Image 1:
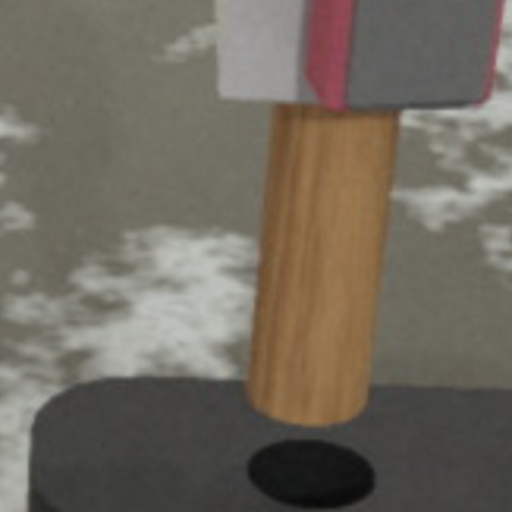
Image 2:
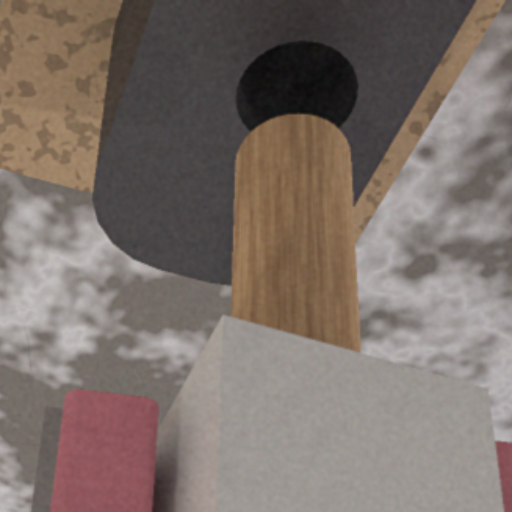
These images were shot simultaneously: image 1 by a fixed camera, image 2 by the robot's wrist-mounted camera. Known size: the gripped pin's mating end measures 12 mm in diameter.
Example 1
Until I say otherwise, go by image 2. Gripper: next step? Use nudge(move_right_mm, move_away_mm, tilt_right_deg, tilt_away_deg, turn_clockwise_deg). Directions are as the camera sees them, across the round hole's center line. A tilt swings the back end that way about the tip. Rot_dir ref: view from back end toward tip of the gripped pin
nudge(0.5, -1.3, 0, 0, 0)
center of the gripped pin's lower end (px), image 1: (306,394)
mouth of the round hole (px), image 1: (311,473)
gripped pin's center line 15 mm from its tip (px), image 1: (320,263)
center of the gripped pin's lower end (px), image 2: (292,162)
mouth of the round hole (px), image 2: (296,95)
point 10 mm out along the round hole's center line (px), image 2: (297,154)
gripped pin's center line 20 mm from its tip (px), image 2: (294,296)
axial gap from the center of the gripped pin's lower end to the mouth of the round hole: 9.6 mm
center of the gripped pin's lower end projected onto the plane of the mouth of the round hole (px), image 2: (291,106)
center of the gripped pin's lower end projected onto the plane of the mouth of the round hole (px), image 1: (297,473)
